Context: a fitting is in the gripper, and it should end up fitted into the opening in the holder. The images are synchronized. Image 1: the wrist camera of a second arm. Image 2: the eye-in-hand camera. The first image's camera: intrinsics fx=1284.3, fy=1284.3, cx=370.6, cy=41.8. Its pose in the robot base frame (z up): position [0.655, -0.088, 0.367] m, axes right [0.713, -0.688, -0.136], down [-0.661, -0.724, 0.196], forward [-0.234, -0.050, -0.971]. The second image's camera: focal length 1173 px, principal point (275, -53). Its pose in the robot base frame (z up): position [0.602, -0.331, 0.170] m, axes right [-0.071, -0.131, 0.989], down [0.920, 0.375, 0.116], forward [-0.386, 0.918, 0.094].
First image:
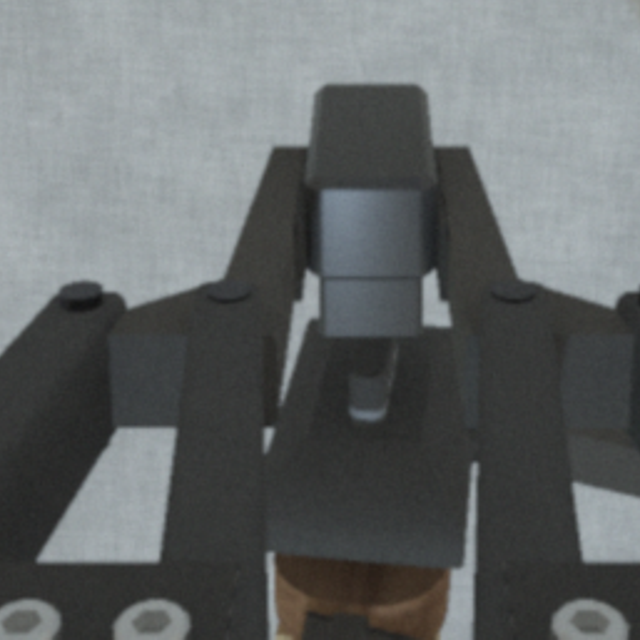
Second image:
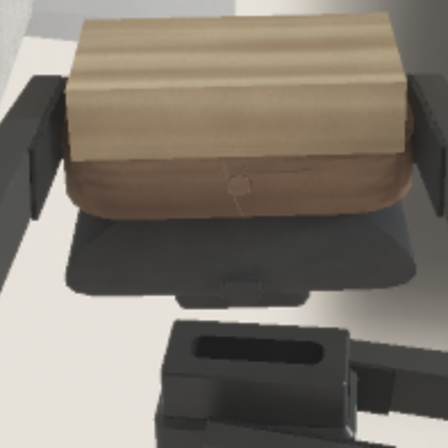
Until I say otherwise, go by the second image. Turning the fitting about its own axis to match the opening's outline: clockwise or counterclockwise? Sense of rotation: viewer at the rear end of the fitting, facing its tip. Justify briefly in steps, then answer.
Across its tip, its midline runs from (178, 300) to (306, 296)
Matched to the opening, that would run from (179, 294) to (306, 301)
So it's rolled about 7° counterclockwise
So: clockwise

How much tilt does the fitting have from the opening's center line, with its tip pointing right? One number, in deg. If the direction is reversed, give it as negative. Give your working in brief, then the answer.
Tip at (242, 298)
30 mm back along its center line: (238, 142)
If it were straight, that would be at (238, 142)
The difference has a component of 0.0 px left
At about 6.42 px/mm, that's 0.0 / 6.42 = 0.0 mm
Its rear end leans asin(0.0 / 30) = 0° that way
So: 0

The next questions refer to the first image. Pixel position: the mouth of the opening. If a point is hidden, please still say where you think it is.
(371, 278)

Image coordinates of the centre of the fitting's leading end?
(375, 336)

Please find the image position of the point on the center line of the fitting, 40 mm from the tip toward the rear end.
(375, 550)

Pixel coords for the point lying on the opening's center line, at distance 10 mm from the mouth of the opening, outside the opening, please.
(371, 337)

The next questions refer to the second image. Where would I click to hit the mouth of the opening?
(256, 349)

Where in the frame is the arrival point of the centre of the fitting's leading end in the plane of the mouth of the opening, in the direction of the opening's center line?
(244, 351)

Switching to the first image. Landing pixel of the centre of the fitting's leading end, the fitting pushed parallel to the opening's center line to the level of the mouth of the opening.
(375, 270)
